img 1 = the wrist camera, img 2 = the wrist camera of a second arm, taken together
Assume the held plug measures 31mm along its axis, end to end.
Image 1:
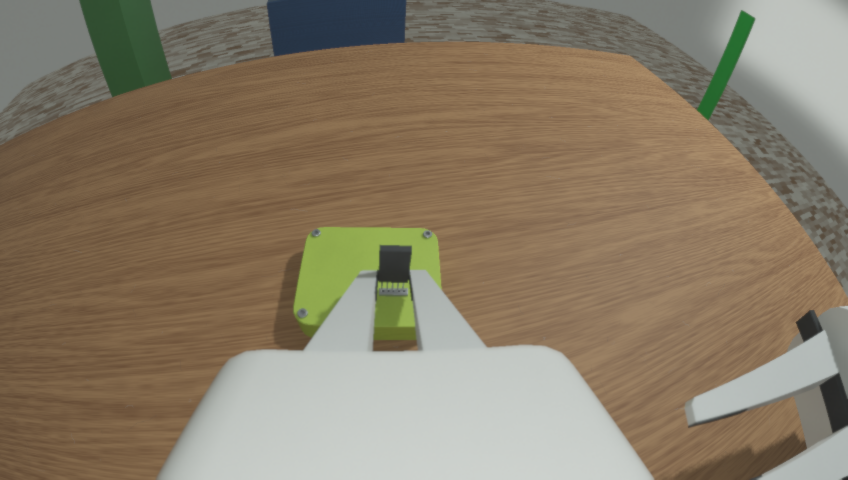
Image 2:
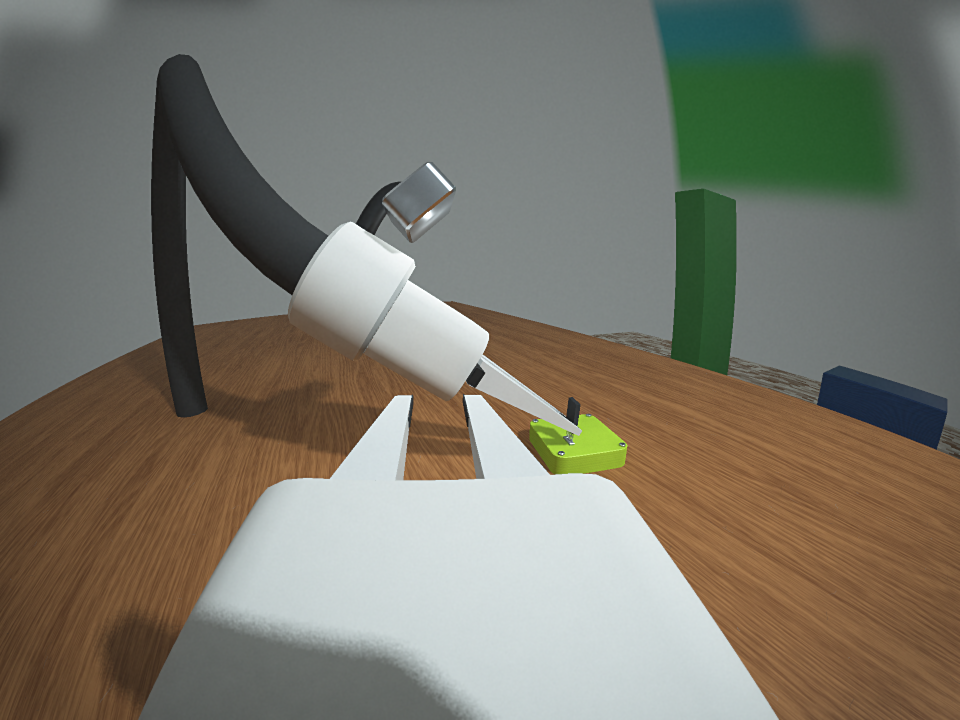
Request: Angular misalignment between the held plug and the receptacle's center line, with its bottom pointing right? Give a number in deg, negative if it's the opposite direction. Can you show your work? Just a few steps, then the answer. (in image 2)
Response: Bottom at x=569, y=438
30 mm back along its center line: x=574, y=401
If it were straight, that would be at x=572, y=400
The difference has a component of 2.4 px right
At about 1.36 px/mm, that's 2.4 / 1.36 = 1.8 mm
Its back end leans asin(1.8 / 30) = 3° that way, so its bottom points left
So: -3
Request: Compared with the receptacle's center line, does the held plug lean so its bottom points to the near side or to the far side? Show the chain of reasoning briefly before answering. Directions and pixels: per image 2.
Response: Bottom at x=569, y=438
30 mm back along its center line: x=574, y=401
If it were straight, that would be at x=572, y=400
The difference has a component of 0.5 px to the near side
At about 0.46 px/mm, that's 0.5 / 0.46 = 1.1 mm
Its back end leans asin(1.1 / 30) = 2° that way, so its bottom points to the far side
So: Far side
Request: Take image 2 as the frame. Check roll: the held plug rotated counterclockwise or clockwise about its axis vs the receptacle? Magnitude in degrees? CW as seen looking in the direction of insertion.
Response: Counterclockwise, 1°
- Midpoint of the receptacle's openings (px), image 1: x=393, y=290
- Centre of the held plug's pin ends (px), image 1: x=392, y=289
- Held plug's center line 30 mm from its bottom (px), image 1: x=395, y=249
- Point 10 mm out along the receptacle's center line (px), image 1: x=393, y=279
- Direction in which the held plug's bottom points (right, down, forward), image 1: [-0.11, 0.66, 0.74]
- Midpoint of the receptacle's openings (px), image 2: x=568, y=439
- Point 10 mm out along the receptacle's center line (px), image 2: x=569, y=427
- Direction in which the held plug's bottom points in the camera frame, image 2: [-0.03, 0.96, 0.29]
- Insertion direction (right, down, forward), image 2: [0.02, 0.97, 0.24]
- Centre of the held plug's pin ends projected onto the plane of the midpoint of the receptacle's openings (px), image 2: x=569, y=438
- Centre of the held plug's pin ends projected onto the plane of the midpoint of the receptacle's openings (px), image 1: x=392, y=289
